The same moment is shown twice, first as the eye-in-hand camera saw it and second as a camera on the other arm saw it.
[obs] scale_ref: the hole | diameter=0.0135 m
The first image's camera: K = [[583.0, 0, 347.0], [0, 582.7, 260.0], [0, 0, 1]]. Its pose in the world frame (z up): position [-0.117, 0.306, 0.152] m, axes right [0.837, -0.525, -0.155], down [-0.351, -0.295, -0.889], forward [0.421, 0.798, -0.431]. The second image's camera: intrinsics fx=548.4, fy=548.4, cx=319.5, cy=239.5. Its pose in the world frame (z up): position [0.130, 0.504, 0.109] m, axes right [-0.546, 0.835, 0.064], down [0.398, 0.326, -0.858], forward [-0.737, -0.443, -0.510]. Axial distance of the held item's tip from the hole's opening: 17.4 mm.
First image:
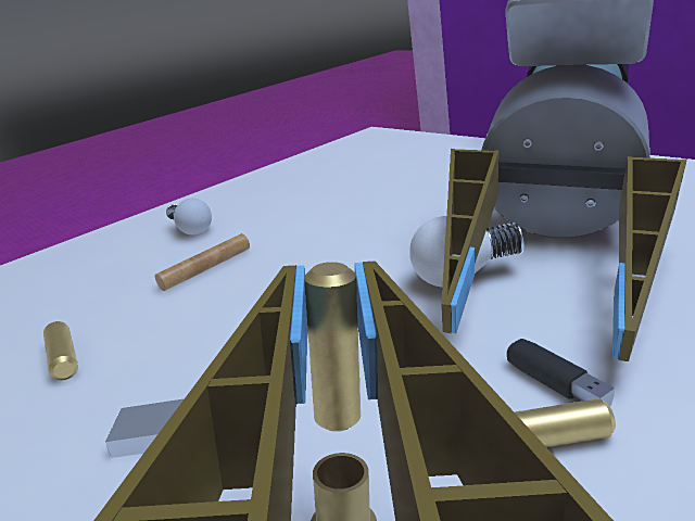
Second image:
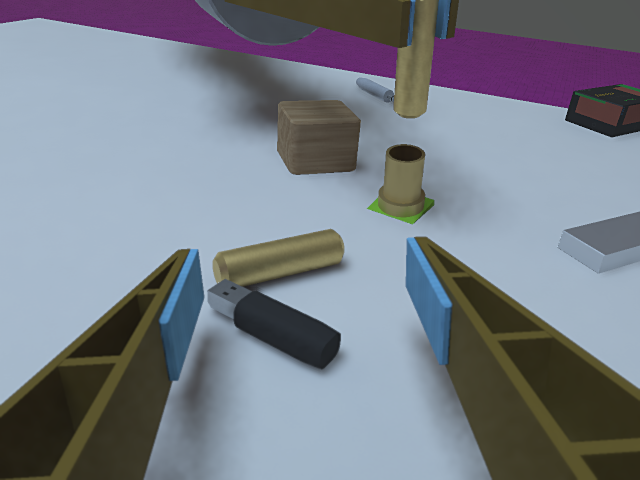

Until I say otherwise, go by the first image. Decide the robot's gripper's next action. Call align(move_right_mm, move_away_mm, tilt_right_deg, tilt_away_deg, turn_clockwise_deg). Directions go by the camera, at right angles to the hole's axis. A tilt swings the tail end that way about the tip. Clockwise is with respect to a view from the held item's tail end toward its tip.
align(0.0, -0.1, 0, 0, 0)
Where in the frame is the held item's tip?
(337,421)
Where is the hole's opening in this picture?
(340,471)
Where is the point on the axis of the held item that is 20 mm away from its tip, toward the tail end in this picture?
(334,358)
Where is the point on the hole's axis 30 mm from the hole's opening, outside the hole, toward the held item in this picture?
(335,382)
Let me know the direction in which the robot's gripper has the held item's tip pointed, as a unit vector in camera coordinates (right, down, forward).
[0.04, 0.93, 0.37]
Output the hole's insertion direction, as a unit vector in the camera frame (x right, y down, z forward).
[0.04, 0.93, 0.37]
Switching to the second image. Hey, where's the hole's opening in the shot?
(405,153)
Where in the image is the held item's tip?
(409,113)
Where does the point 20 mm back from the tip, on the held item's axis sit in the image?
(414,63)
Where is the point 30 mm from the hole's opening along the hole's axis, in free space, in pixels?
(412,82)
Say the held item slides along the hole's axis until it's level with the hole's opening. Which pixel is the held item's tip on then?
(405,153)
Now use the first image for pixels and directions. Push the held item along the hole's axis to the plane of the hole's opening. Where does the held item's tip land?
(340,471)
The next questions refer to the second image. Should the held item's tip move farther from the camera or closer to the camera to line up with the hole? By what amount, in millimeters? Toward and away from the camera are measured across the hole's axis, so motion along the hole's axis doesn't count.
0.1 mm farther
